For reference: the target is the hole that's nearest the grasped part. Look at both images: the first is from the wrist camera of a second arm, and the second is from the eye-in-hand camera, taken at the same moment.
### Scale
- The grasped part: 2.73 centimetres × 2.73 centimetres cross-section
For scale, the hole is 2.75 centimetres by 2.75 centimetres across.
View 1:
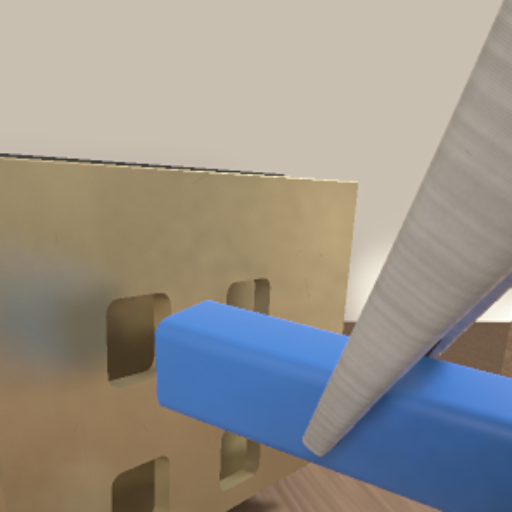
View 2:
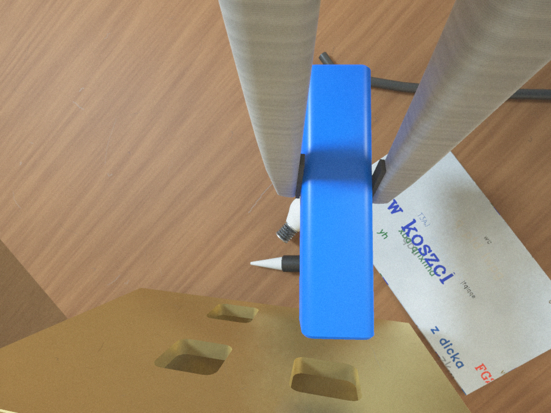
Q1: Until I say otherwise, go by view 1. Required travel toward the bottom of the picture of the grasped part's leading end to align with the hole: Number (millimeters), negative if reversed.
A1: -0.6
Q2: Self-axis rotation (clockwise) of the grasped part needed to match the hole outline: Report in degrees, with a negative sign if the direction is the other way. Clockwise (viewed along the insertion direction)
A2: 8
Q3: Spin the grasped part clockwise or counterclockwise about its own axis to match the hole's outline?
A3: clockwise
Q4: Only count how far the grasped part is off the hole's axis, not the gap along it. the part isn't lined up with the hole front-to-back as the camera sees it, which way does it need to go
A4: back, away from the camera
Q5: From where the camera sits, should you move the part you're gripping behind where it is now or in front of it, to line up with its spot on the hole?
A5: Behind
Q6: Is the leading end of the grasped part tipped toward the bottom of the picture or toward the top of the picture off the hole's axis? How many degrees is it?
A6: up, 3 degrees
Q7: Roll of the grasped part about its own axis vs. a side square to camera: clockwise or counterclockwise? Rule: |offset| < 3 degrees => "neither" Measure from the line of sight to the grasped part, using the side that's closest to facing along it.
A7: counterclockwise
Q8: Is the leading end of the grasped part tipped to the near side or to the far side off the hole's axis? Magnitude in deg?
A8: near side, 6 degrees
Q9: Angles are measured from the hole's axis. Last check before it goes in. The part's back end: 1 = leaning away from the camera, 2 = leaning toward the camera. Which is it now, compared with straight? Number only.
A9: 1
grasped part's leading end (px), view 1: (183, 352)
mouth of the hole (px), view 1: (140, 339)
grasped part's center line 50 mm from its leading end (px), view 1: (338, 401)
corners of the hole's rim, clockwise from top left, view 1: (105, 300), (170, 291), (170, 373), (108, 391)
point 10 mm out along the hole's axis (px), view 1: (163, 345)
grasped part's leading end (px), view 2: (333, 329)
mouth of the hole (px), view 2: (325, 376)
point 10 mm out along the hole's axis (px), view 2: (327, 352)
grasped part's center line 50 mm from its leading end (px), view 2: (333, 207)
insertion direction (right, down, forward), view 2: [-0.08, 1.00, 0.01]
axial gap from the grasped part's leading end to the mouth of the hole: 19.9 mm
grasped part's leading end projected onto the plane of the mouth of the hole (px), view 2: (330, 377)
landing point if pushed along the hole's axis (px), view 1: (135, 340)
